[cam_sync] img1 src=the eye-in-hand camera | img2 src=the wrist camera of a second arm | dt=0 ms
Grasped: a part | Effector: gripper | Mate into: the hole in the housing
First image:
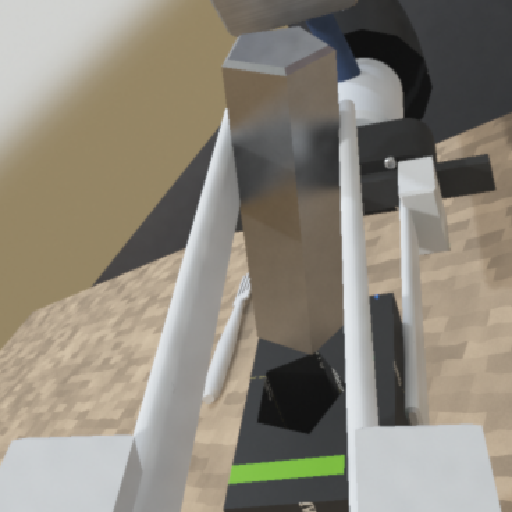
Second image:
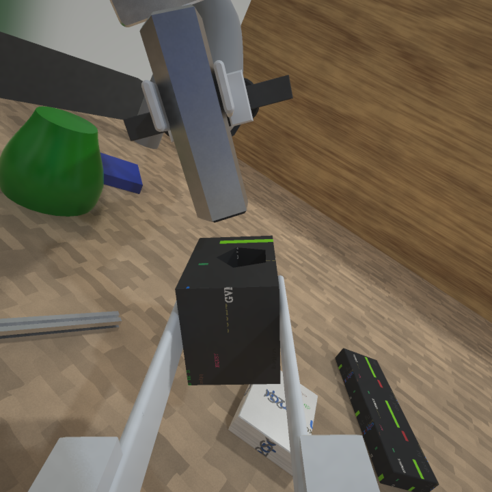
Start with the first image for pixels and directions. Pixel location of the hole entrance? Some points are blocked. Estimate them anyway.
(299, 391)
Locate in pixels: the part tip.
(302, 318)
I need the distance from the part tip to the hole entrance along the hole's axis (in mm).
21
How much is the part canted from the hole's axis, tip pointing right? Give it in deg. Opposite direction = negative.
-11
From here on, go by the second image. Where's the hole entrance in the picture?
(243, 256)
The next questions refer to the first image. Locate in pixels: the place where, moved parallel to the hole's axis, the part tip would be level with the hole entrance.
(324, 380)
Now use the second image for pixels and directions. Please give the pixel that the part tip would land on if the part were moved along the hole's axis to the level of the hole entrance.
(228, 259)
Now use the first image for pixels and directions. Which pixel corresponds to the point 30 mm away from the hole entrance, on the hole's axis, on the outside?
(266, 303)
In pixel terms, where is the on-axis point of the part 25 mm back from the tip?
(294, 237)
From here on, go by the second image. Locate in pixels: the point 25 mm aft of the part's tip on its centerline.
(209, 155)
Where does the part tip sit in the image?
(225, 213)
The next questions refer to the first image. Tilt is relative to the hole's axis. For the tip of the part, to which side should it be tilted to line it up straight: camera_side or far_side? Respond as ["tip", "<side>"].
["tip", "camera_side"]
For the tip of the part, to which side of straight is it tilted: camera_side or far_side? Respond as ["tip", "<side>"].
["tip", "far_side"]
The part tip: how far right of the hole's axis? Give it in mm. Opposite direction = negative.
7
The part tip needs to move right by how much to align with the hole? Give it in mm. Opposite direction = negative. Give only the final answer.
-7
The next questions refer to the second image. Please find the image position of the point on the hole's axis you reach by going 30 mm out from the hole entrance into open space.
(240, 192)
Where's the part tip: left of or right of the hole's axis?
Left
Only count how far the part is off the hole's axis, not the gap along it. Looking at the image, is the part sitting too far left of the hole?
Yes
